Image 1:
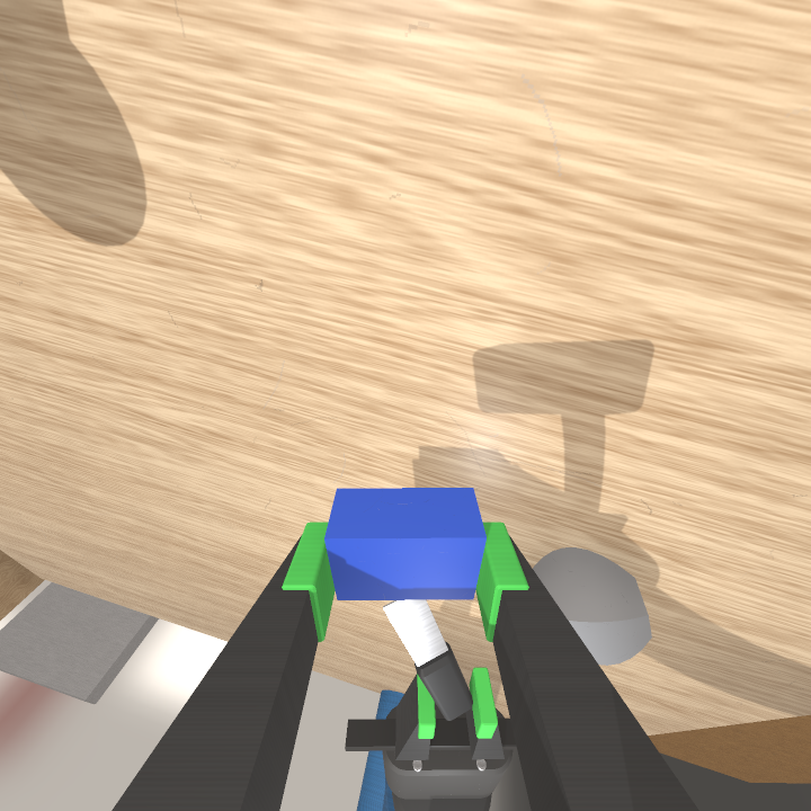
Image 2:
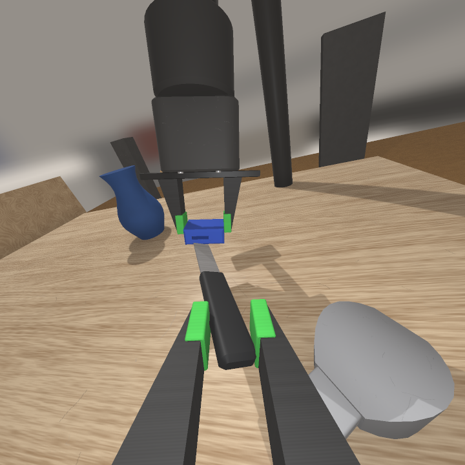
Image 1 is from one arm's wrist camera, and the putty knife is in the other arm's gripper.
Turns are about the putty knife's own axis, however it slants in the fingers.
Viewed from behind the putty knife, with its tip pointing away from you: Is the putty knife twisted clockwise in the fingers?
yes
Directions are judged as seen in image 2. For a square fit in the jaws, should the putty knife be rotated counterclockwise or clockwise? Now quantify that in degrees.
counterclockwise, 18.3°
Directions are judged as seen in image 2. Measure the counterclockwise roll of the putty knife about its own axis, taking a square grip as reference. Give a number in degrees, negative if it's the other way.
-18.3
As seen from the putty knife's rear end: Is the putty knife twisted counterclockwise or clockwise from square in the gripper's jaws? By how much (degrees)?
clockwise, 18.3°
